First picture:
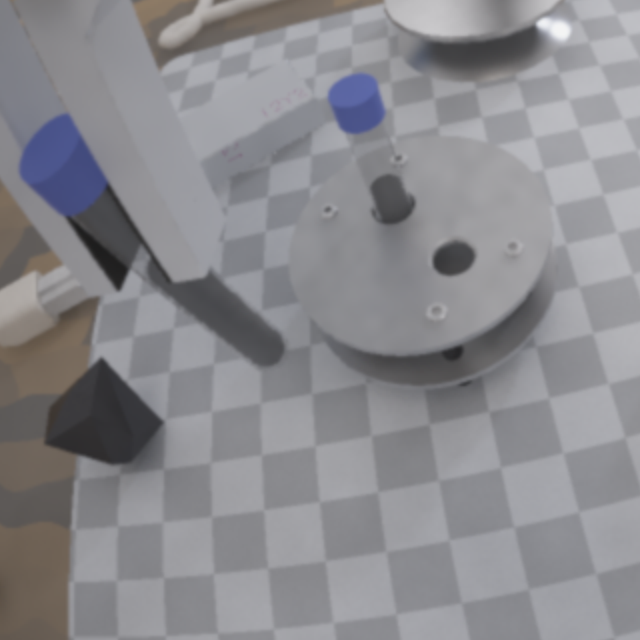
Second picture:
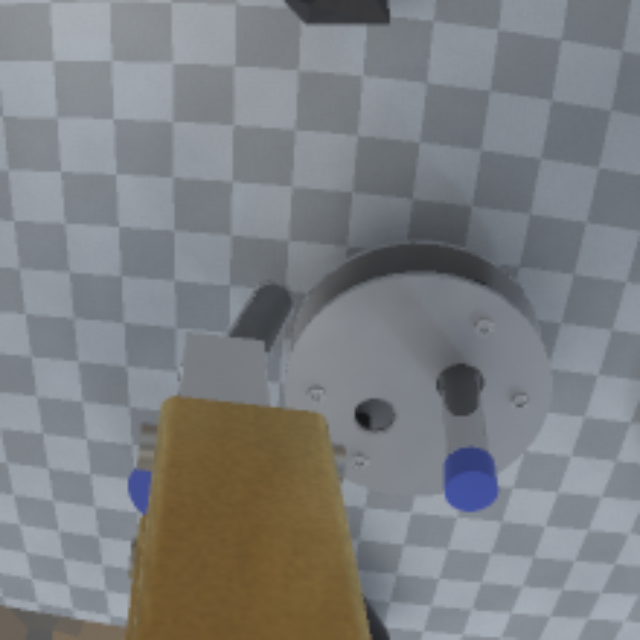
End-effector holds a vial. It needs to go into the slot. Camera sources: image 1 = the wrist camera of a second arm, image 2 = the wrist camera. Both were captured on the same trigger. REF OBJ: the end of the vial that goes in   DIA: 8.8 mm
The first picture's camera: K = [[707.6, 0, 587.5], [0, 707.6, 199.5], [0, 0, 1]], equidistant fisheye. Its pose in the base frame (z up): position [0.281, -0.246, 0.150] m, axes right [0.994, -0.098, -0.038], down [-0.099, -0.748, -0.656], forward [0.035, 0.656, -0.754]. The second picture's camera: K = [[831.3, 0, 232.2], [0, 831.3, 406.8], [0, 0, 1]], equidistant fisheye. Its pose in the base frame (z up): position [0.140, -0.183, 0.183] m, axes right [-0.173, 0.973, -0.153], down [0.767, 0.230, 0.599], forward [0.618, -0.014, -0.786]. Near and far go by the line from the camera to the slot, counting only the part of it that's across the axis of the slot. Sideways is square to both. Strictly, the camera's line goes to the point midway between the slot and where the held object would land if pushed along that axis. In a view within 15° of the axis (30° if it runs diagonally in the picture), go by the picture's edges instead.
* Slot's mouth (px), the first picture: [452, 256]
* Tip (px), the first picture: [271, 352]
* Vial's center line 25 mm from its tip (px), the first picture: [202, 294]
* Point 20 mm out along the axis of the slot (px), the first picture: [433, 195]
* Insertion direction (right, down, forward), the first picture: [0.04, 0.66, 0.75]
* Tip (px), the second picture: [275, 298]
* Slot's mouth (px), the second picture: [374, 417]
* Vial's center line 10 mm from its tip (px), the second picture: [263, 319]
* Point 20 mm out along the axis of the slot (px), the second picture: [372, 473]
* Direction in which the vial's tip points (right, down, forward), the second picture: [0.27, -0.52, 0.81]
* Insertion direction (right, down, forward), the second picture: [0.15, -0.60, 0.79]
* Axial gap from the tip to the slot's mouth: 13.1 mm
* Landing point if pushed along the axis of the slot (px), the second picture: [282, 267]
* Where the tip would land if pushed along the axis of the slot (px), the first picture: [296, 383]

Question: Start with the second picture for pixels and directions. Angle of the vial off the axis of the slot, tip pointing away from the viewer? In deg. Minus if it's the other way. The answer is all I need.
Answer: +5

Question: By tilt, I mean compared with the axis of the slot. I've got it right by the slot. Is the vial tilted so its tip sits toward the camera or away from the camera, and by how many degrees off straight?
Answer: Tip away from the camera, 5°

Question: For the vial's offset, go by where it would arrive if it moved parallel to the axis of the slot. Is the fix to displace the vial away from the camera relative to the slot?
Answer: Yes

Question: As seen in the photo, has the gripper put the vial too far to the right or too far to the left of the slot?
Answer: It has put it too far to the left.

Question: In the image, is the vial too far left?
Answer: Yes

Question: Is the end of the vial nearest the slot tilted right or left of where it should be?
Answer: right

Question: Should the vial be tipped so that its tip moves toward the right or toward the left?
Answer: Its tip should move toward the left.

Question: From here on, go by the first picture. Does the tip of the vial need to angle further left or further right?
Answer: Further left

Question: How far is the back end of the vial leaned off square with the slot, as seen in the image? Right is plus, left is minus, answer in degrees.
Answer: -7°
